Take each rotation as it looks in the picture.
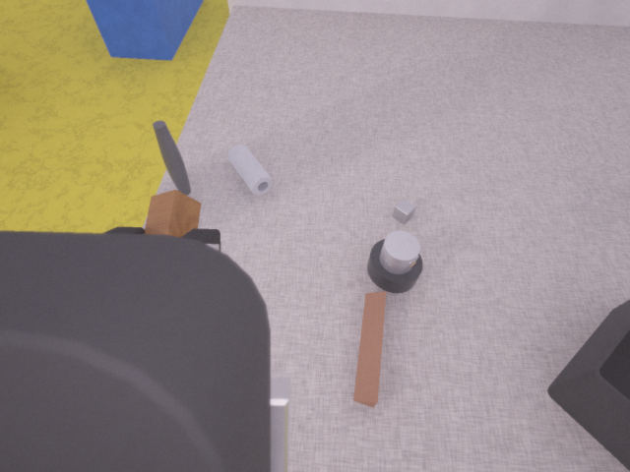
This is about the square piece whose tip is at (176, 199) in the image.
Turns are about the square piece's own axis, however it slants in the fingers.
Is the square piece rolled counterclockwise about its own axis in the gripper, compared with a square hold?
Yes
